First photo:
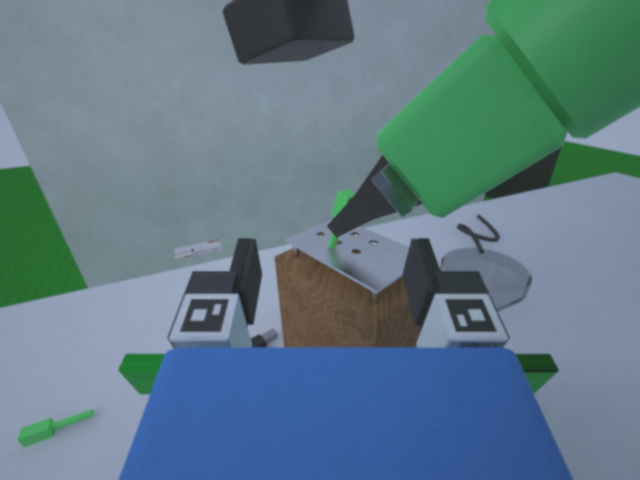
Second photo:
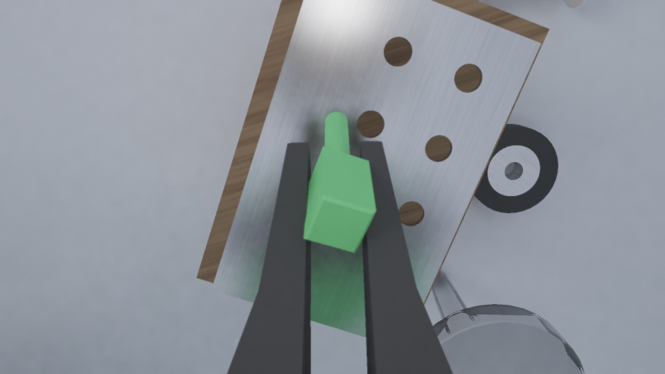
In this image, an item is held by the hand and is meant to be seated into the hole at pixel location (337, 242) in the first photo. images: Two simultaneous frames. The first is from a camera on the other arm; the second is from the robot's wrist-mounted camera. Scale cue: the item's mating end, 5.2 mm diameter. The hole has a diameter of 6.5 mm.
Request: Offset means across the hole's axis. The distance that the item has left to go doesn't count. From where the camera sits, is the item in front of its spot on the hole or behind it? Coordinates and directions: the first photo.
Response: in front

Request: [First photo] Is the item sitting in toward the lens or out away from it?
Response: in

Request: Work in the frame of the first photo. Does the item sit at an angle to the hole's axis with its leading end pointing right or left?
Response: left

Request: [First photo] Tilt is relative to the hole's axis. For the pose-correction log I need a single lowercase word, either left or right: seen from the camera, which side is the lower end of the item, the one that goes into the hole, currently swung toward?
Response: left

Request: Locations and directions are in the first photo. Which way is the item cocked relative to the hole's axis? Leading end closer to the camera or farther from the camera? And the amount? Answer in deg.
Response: farther, 7 degrees

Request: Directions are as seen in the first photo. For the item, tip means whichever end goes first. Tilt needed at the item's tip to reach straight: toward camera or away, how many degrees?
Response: Toward, 7°

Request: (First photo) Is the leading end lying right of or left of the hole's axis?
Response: left

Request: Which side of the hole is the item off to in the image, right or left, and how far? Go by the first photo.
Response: Left, 4.2 mm
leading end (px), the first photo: [331, 246]
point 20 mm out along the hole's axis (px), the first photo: [337, 216]
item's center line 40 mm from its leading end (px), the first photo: [347, 195]
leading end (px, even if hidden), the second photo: [336, 121]
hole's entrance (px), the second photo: [370, 124]
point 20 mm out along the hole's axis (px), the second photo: [379, 138]
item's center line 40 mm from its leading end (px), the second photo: [339, 222]
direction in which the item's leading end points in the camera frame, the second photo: [0.00, -0.52, 0.85]
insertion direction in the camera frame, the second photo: [-0.01, -0.27, 0.96]
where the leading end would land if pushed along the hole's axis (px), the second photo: [336, 120]
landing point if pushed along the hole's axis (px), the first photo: [331, 247]
